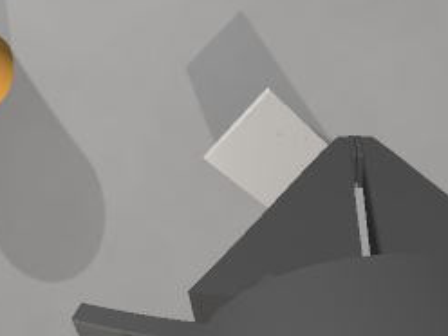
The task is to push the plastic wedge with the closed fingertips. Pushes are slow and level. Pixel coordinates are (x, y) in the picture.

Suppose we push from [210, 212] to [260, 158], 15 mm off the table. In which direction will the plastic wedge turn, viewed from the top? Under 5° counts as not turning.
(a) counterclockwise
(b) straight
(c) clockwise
b
